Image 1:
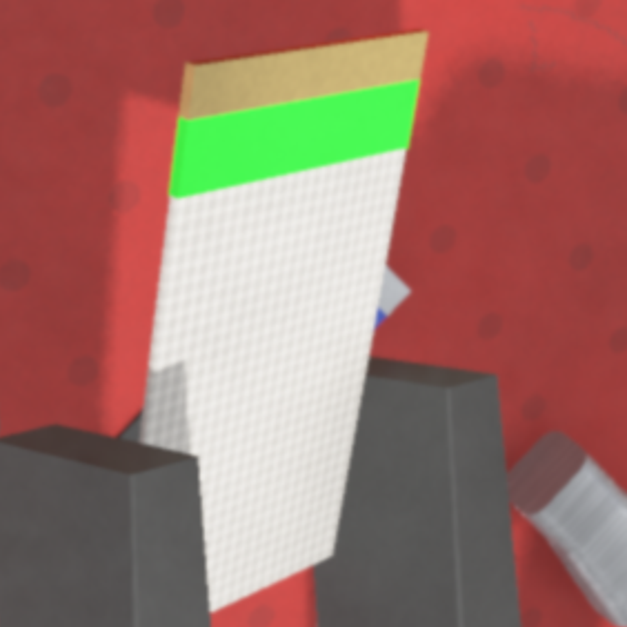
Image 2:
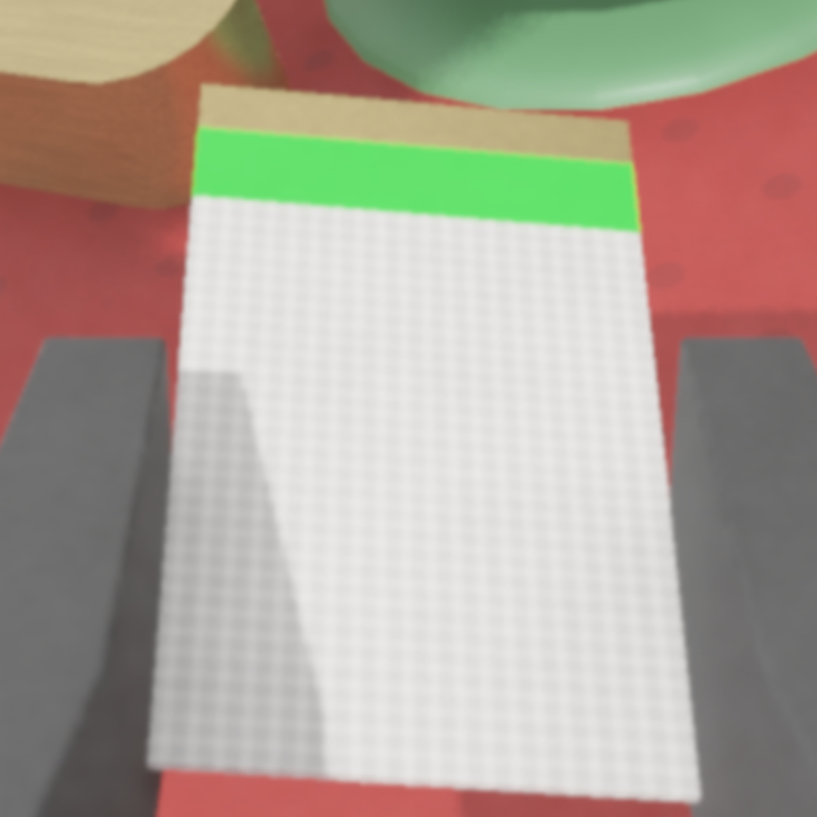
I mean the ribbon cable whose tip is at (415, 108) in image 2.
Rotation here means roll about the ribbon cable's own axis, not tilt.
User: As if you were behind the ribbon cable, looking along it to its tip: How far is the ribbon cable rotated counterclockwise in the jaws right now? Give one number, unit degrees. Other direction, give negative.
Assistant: -7

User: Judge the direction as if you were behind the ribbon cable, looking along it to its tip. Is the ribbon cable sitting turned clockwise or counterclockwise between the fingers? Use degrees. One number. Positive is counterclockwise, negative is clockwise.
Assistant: -7

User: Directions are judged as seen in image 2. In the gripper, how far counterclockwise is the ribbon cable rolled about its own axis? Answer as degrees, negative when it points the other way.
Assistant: -7
